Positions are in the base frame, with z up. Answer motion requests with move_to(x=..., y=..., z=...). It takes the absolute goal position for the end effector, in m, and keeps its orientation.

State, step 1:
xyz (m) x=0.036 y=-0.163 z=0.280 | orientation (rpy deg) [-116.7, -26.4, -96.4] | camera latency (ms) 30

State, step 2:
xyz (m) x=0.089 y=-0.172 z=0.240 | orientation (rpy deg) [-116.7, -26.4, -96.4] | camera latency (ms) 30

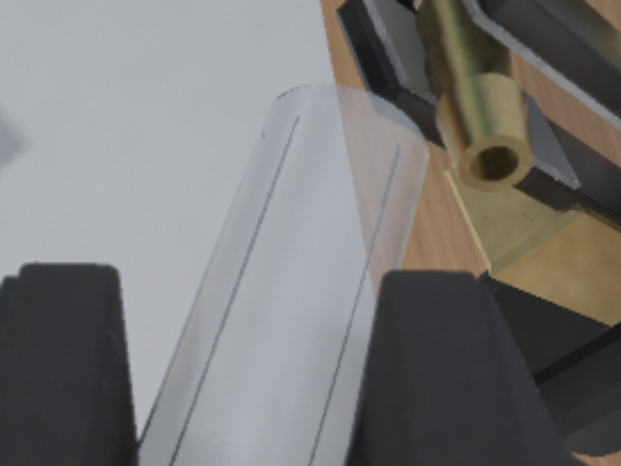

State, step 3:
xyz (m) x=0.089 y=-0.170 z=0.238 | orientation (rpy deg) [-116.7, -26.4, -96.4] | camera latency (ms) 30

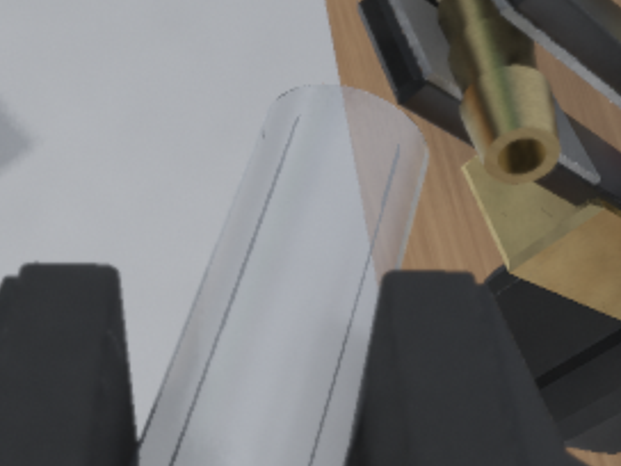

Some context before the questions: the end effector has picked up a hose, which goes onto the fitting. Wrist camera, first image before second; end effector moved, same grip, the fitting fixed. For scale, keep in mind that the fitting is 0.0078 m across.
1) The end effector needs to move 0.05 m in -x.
move_to(x=0.039, y=-0.170, z=0.238)
